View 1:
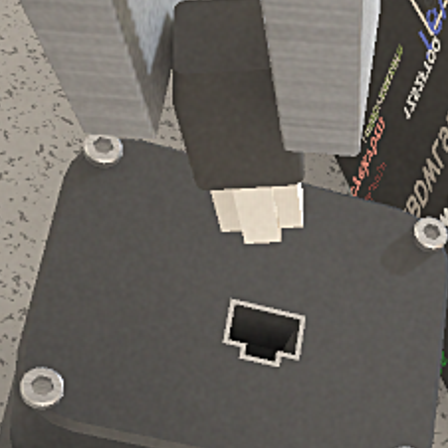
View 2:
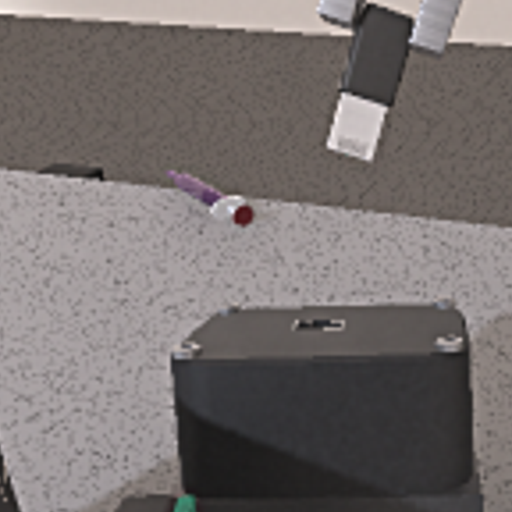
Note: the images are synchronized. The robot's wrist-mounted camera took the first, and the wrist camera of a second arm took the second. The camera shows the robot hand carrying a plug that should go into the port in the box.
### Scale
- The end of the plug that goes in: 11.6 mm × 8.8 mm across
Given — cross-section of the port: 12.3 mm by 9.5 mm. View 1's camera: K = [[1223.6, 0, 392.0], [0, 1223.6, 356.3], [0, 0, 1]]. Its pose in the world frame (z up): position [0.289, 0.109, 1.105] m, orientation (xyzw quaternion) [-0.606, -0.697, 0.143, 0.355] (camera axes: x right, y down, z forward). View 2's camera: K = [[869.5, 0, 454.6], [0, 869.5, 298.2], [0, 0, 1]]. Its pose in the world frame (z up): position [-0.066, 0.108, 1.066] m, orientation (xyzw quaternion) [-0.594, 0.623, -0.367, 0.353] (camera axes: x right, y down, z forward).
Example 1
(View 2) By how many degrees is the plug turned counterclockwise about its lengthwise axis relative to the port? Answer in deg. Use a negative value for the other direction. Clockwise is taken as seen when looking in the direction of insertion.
10

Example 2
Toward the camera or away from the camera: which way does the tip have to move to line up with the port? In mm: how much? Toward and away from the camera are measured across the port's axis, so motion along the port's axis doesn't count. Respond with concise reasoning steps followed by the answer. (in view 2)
View 2: tip at (348, 154), port at (318, 325)
View 1: tip at (262, 210), port at (264, 329)
Let g be the gap along the axis, d the offset away from view 2's camera, and s the offset to the right in view 2
s ≈ 10.1 mm
In view 2 it looks 45.0 mm out along the axis: 0.97 g + 0.23 d = 45.0
In view 1 it looks 15.0 mm out along the axis: 0.46 g - 0.83 d - 0.33 s = 15.0
Solving: g = 45.6 mm, d = 3.2 mm
=> 3.2 mm toward
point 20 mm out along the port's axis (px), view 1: (290, 280)
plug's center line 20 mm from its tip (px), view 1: (245, 127)
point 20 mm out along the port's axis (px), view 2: (315, 252)
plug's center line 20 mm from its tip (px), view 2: (369, 80)
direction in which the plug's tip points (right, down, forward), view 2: [-0.30, 0.94, 0.17]
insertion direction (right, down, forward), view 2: [0.02, 0.98, 0.21]
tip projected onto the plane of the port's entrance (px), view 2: (355, 320)
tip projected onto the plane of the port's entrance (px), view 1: (207, 337)
